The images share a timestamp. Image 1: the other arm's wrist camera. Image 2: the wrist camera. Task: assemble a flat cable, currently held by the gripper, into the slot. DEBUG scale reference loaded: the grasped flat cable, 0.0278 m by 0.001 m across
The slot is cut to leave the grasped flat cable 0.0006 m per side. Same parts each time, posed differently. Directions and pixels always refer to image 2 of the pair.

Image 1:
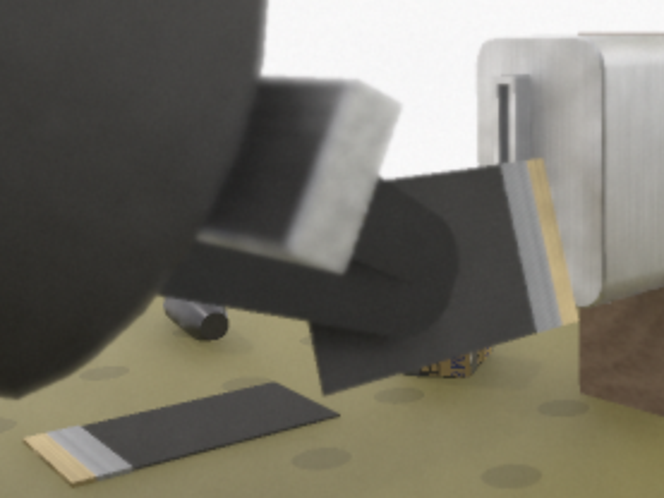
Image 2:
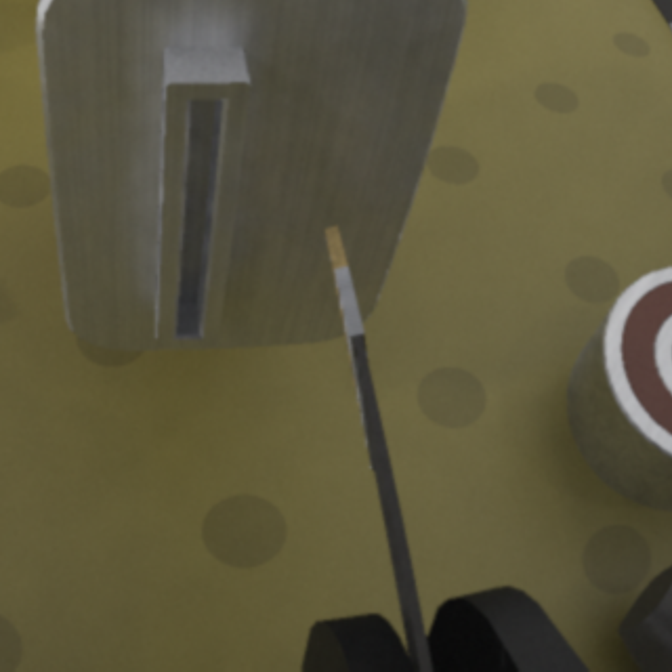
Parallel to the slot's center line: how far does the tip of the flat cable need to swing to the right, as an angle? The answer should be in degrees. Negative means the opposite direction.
0
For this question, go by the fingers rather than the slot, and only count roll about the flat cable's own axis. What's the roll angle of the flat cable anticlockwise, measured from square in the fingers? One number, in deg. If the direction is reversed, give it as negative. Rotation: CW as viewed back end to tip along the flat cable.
16
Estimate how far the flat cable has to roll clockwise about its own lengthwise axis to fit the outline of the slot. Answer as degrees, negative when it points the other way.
16
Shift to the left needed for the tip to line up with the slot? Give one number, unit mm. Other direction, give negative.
11.3
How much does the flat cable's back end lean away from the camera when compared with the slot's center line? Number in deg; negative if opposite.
0

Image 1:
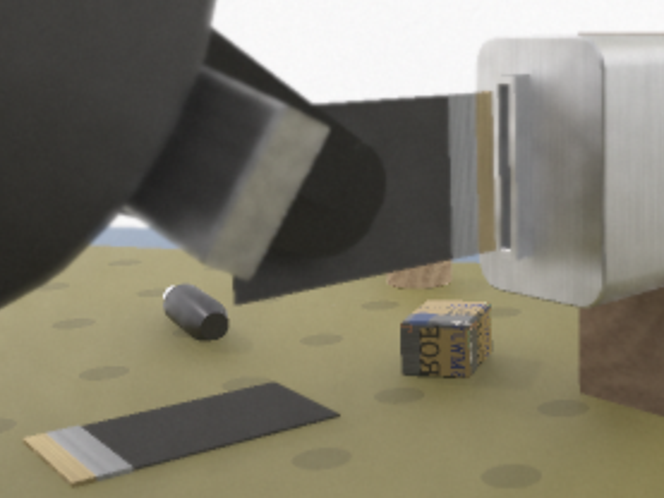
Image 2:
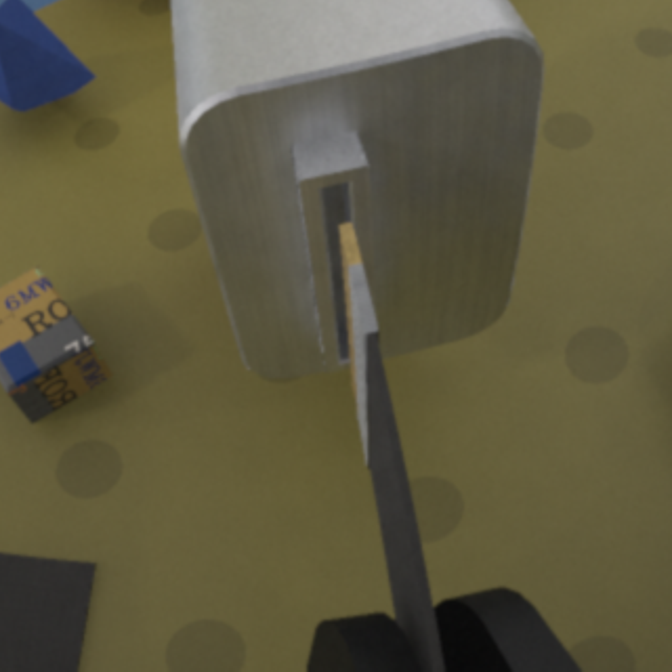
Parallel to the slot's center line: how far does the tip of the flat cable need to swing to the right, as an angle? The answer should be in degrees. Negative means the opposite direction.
0
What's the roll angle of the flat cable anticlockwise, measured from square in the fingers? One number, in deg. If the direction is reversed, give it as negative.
14
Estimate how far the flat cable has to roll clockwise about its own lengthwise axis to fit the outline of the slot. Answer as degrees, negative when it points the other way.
0
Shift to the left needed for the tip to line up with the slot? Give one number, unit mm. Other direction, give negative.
0.1
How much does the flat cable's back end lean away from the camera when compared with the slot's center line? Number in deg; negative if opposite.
0
